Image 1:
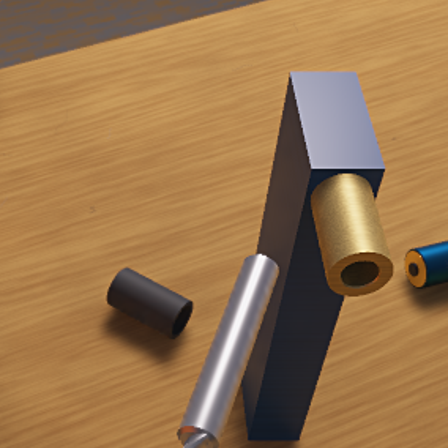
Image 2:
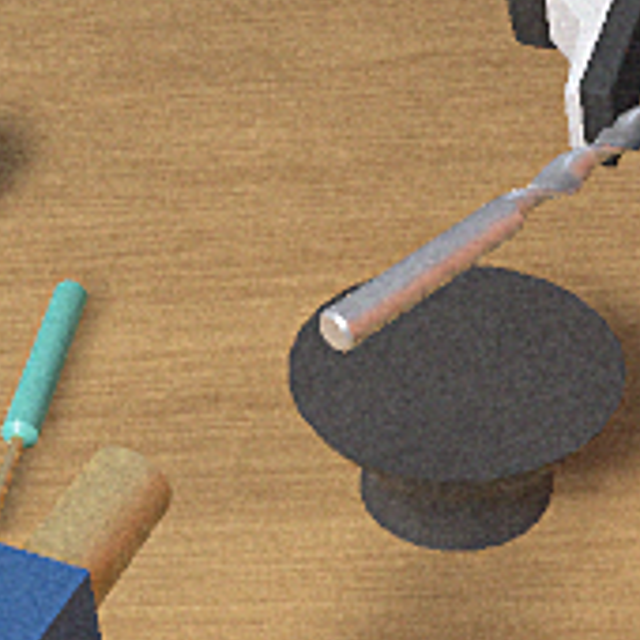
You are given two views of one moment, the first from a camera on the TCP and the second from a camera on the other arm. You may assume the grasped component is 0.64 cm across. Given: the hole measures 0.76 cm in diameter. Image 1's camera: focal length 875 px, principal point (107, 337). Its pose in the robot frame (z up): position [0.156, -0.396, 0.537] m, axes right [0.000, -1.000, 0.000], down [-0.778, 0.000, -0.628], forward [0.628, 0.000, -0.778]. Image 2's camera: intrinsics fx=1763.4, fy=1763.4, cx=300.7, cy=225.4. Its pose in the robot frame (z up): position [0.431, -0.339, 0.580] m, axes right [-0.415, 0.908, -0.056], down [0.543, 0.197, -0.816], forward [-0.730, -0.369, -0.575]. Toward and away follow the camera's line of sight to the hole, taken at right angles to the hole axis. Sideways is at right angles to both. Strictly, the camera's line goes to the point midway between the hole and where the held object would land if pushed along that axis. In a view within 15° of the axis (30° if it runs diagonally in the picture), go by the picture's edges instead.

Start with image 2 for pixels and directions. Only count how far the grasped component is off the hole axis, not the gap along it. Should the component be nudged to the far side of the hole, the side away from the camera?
Yes
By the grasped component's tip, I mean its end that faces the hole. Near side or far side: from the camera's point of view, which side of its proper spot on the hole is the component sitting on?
Near side
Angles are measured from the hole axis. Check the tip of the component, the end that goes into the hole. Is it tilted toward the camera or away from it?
Away from it
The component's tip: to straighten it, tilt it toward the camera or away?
Toward, by 11°.
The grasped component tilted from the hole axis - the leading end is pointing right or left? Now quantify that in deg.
18° left
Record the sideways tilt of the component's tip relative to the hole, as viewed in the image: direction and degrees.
Left, 18°
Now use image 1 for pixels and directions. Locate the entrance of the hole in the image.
(360, 274)
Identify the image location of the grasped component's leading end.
(261, 265)
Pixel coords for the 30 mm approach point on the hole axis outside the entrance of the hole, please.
(390, 396)
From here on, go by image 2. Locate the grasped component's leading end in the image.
(332, 333)
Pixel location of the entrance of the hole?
(131, 482)
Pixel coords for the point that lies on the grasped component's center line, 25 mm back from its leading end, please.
(452, 252)
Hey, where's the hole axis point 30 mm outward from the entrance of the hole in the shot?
(224, 356)
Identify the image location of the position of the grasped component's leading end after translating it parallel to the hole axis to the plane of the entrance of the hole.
(278, 412)
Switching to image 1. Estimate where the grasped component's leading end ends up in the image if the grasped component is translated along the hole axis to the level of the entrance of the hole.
(250, 196)
